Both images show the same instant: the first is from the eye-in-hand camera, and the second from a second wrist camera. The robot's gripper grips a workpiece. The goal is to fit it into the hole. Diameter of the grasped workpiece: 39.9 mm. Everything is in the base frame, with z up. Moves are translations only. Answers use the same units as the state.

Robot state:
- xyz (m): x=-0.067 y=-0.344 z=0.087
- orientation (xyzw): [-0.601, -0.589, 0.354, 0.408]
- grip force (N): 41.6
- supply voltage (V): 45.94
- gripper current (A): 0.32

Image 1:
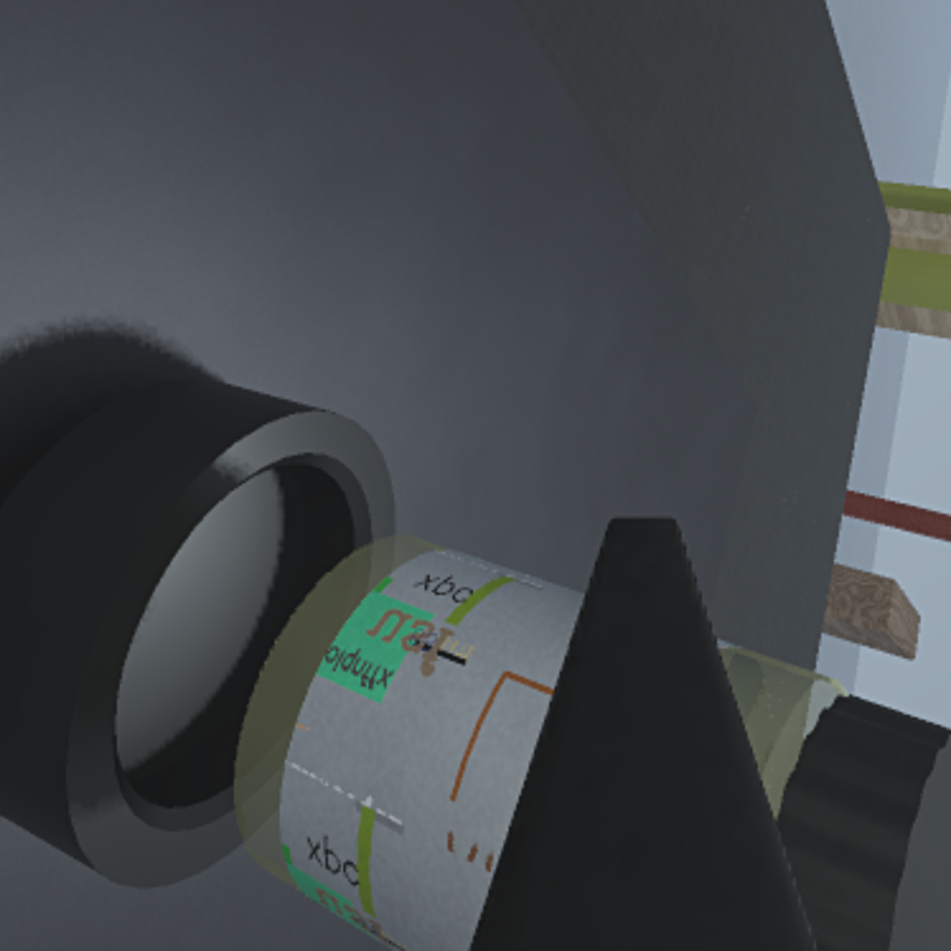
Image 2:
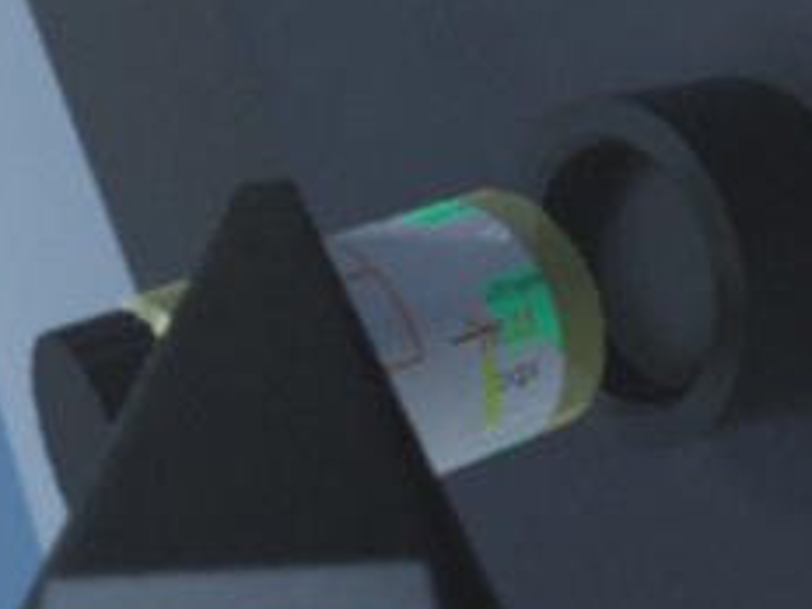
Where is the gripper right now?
x=-0.067 y=-0.344 z=0.087
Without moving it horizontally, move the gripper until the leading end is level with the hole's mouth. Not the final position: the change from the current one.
x=0.000 y=0.000 z=-0.020
